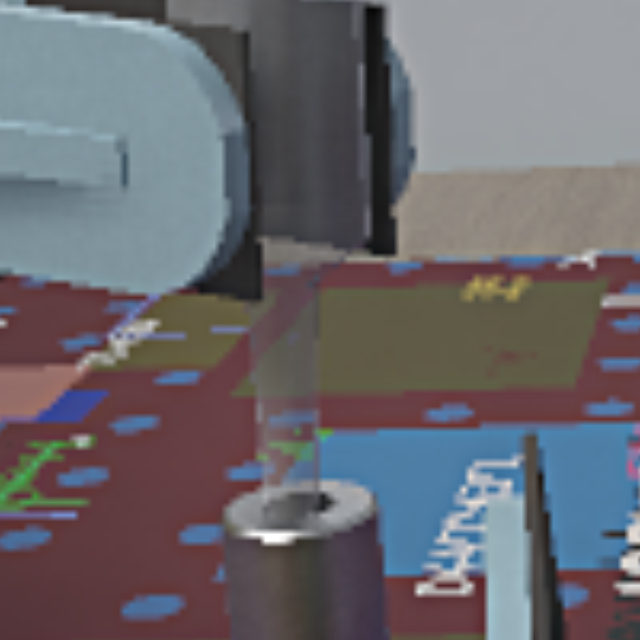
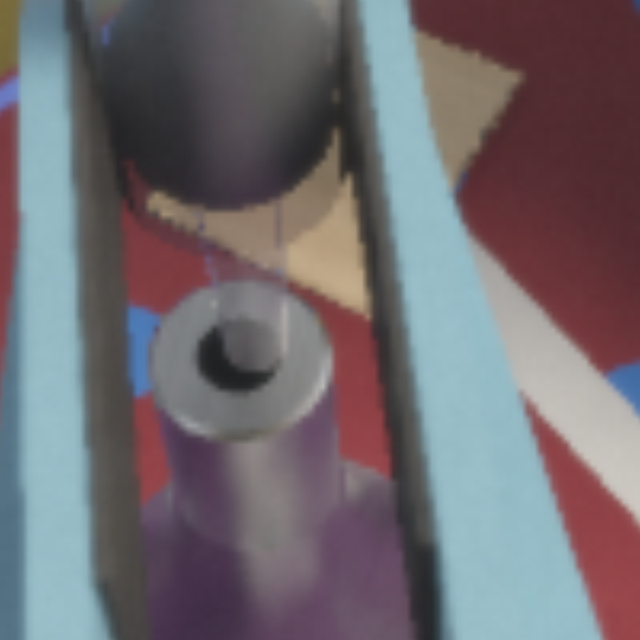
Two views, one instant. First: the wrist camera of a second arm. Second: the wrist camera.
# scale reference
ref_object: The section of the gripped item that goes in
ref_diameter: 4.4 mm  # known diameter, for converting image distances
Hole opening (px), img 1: (299, 505)
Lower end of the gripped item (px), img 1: (292, 508)
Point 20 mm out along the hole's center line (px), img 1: (273, 203)
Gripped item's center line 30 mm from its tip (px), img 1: (268, 47)
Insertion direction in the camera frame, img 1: [0.05, 0.98, 0.18]
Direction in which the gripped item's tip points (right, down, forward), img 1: [0.01, 0.98, 0.21]
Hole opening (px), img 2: (238, 355)
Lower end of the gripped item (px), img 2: (256, 344)
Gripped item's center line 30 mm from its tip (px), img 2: (212, 6)
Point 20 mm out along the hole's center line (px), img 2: (209, 162)
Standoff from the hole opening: 0.2 mm
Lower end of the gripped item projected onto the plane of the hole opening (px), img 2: (257, 346)
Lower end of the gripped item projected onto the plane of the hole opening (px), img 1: (293, 511)
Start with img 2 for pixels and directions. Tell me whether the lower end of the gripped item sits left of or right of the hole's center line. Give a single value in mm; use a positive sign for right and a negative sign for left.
+1.1
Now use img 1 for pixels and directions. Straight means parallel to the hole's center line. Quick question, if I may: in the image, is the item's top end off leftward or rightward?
It is off 2° rightward.
